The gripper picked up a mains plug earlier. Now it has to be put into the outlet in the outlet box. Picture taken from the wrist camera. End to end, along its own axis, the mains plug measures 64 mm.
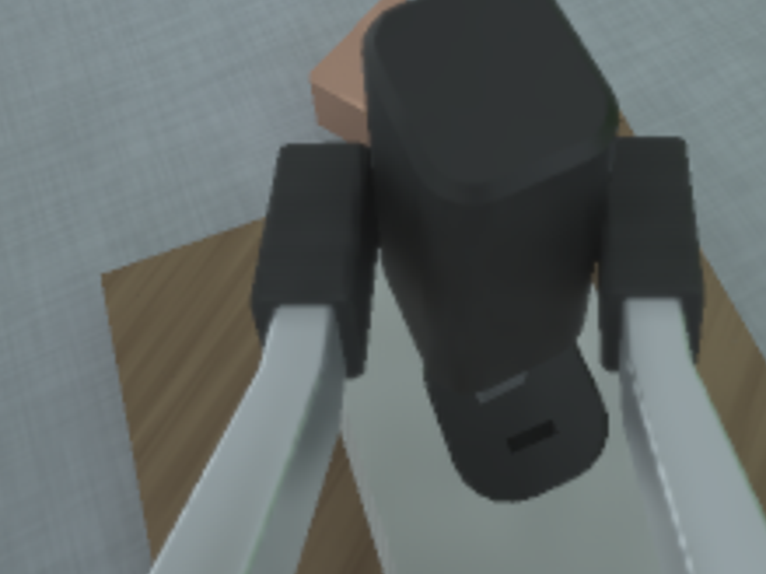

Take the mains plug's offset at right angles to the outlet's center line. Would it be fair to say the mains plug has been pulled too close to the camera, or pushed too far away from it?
pushed
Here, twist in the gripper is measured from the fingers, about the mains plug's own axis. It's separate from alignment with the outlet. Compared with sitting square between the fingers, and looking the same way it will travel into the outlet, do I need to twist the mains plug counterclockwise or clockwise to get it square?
clockwise
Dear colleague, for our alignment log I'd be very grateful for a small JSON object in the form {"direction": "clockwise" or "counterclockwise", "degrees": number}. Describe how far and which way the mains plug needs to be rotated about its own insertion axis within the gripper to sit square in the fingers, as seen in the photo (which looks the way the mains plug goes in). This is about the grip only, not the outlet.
{"direction": "clockwise", "degrees": 26}
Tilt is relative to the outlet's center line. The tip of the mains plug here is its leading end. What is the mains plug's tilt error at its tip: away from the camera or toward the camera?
The tip is off by 5° away from the camera.
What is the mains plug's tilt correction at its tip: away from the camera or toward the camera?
The tip needs 5° toward the camera.
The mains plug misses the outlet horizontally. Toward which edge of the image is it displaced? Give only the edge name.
left
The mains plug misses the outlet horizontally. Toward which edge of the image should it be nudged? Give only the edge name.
right
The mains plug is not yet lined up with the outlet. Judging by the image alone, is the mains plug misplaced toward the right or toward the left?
Toward the left
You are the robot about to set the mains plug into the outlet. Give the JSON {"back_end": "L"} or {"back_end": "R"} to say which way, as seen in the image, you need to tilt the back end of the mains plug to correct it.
{"back_end": "L"}
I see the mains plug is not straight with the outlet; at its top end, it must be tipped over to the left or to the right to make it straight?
It must be tipped to the left.
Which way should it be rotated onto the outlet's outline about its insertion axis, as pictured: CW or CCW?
CW
